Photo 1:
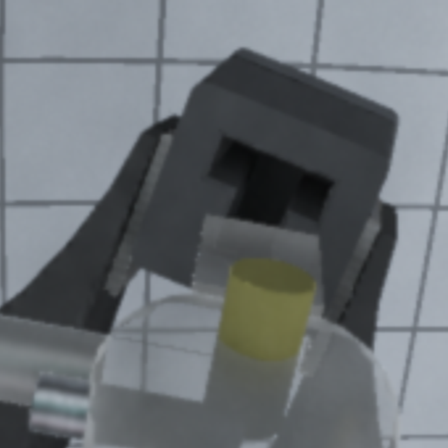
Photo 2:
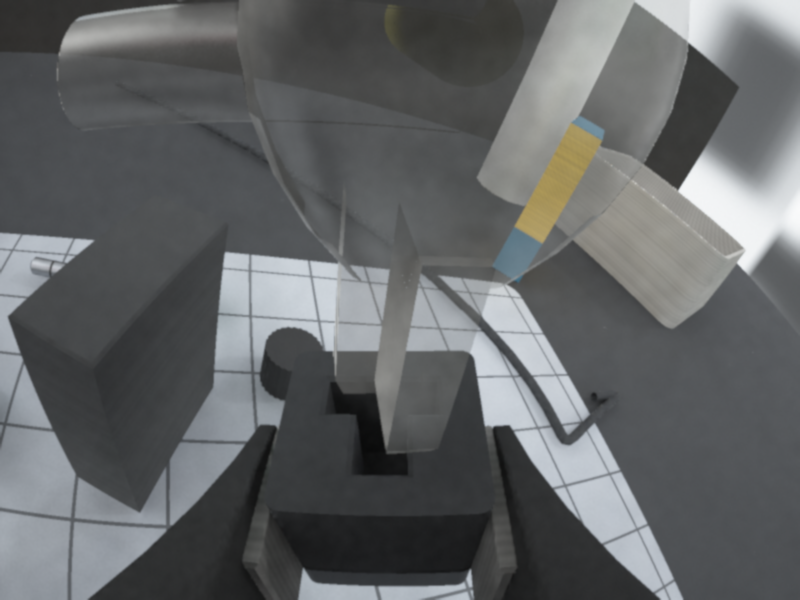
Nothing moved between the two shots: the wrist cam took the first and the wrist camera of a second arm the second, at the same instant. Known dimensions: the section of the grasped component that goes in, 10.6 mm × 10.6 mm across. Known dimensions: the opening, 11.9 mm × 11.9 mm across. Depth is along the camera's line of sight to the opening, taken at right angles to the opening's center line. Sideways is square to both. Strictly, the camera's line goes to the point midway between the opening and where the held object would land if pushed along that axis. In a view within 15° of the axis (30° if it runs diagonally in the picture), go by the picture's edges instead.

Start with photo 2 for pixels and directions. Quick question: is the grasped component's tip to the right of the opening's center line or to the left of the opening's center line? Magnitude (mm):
right, 2 mm

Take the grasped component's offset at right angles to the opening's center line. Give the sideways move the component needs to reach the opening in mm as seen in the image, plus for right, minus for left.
-2 mm

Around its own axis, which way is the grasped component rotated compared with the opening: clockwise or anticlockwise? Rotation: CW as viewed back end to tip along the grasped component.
anticlockwise

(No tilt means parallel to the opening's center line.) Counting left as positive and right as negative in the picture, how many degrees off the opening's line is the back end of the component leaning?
-8°

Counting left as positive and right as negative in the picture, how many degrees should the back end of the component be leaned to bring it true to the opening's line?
8°

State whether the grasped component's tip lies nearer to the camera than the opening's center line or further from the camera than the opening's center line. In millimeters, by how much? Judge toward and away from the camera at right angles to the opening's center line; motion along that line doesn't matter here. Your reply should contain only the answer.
nearer, 4 mm

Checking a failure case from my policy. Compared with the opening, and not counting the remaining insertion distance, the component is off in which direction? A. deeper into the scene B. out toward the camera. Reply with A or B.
B
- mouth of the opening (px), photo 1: [256, 212]
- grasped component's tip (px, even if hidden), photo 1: [251, 271]
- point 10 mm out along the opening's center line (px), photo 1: [239, 243]
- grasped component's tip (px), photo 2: [399, 407]
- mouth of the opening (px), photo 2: [381, 422]
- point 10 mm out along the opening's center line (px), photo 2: [376, 351]
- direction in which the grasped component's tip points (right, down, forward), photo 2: [-0.13, 0.79, 0.60]
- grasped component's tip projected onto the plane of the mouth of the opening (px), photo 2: [400, 450]
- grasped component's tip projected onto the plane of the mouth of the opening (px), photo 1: [261, 249]

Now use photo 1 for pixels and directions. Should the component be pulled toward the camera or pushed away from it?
pulled
